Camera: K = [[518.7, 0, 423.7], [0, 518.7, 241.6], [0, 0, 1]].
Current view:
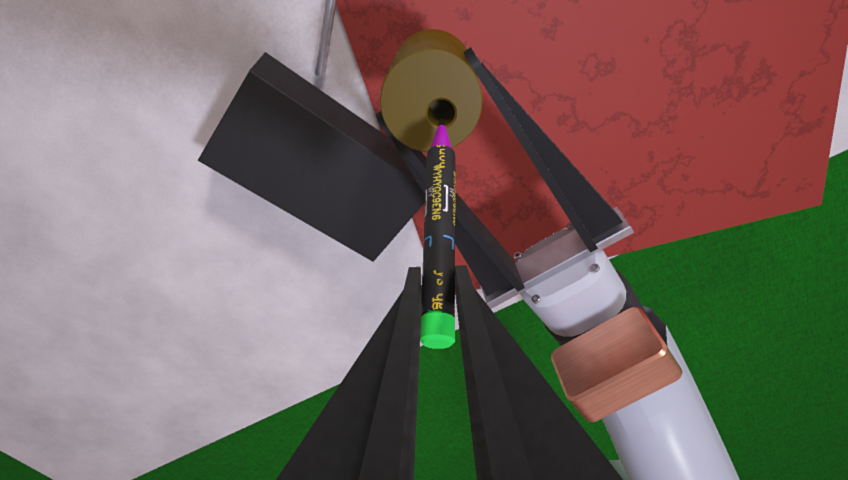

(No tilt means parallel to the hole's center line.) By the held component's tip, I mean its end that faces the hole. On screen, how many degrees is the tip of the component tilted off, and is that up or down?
31°, up
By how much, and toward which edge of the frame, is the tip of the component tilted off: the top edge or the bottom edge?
31° toward the top edge
